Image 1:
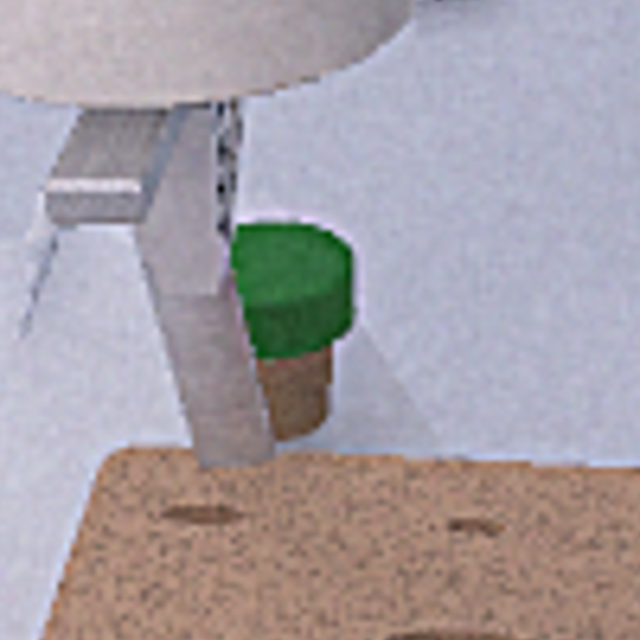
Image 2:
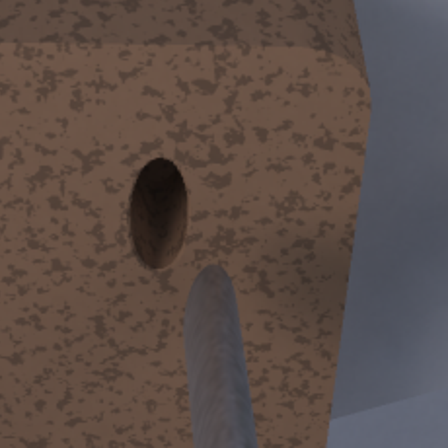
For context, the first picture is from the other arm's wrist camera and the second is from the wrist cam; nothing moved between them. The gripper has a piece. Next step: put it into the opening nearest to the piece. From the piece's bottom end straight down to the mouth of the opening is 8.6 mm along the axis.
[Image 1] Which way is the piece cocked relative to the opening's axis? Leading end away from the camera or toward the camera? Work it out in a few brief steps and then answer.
If it were straight, the piece would be seen about 53° from end-on
It's seen about 58° from end-on
Its back end leans 58 - 53 = 5° away from the camera, so its leading end points toward the camera
Final answer: Toward
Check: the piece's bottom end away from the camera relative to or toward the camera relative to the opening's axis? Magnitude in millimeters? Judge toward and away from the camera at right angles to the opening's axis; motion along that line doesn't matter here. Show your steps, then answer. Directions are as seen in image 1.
Image 1: leading end at (238, 460), opening at (203, 513)
Image 2: leading end at (210, 324), opening at (159, 217)
Let g be the gap along the axis, d the offset away from image 1's camera, and s the offset to the right in image 1
s ≈ 7.1 mm
In image 1 it looks 9.1 mm out along the axis: 0.78 g + 0.62 d - 0.01 s = 9.1
In image 2 it looks 5.1 mm across the axis (right is positive): 0.98 d + 0.19 s = 5.1
Solving: g = 8.7 mm, d = 3.8 mm
Final answer: 3.8 mm away
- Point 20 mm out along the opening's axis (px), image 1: (195, 425)
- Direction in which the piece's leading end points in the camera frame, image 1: [0.23, 0.76, 0.61]
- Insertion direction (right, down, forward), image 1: [0.08, 0.73, 0.68]
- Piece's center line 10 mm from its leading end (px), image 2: (218, 395)
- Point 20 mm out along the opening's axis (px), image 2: (159, 376)
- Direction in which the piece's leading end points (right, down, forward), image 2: [-0.04, -0.41, 0.91]
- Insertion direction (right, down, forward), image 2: [0.01, -0.56, 0.83]
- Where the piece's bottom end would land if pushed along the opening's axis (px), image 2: (207, 260)
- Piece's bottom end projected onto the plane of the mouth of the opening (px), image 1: (241, 497)
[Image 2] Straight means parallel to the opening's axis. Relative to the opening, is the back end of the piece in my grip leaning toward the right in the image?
Yes
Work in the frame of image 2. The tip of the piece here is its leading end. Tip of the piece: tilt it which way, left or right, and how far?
3° to the right
